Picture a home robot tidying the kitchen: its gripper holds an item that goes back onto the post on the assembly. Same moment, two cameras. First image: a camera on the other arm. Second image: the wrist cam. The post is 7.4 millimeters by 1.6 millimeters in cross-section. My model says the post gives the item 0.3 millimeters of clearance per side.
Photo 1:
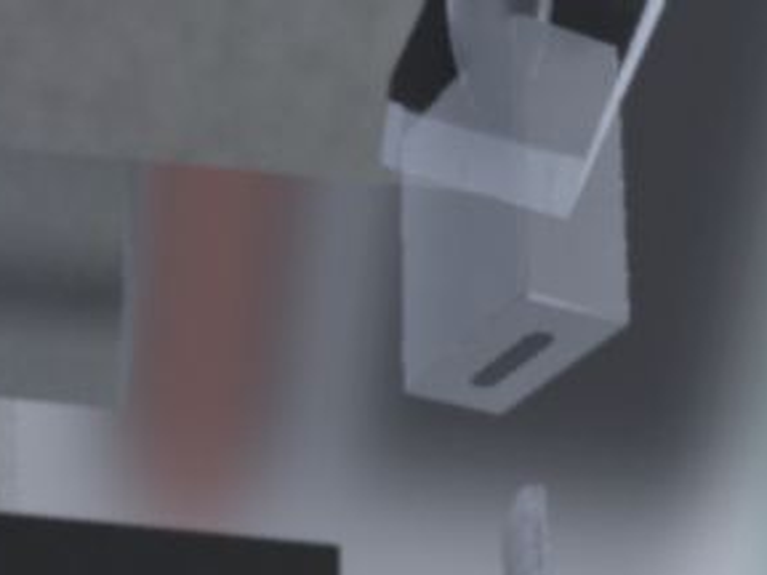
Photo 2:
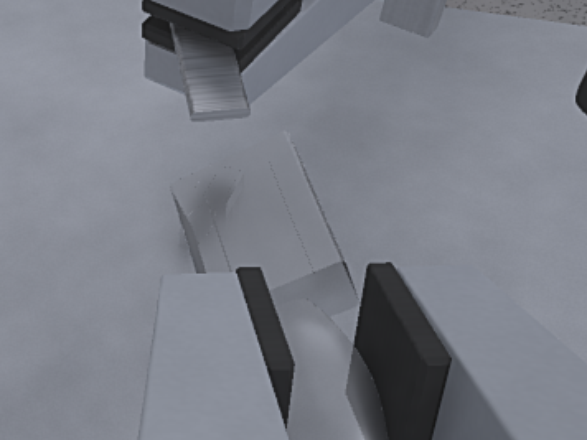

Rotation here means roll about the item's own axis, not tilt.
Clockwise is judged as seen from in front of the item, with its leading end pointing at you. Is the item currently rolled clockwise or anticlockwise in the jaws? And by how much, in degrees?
clockwise, 24°

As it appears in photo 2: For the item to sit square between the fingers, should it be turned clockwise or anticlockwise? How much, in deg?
clockwise, 24°
